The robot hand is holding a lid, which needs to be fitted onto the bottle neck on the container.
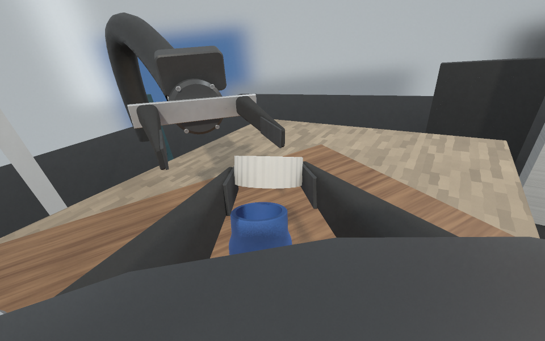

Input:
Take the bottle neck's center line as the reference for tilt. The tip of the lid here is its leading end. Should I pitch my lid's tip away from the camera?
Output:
Yes.
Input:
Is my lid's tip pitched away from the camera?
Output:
No.
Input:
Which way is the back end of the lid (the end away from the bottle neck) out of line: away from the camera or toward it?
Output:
Away from the camera
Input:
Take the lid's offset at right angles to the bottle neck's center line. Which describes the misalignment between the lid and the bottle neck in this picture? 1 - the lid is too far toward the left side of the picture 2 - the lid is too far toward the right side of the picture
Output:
2
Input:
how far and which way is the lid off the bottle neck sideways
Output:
5.8 mm right
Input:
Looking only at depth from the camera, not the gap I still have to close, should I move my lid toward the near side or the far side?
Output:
Toward the far side.
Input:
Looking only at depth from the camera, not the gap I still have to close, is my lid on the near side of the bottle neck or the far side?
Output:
It's on the near side.
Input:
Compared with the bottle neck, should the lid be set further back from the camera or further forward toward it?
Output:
Further back
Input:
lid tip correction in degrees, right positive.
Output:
4
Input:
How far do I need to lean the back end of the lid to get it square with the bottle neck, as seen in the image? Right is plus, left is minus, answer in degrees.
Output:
-4°
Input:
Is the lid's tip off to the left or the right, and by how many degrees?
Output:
The left, 4°
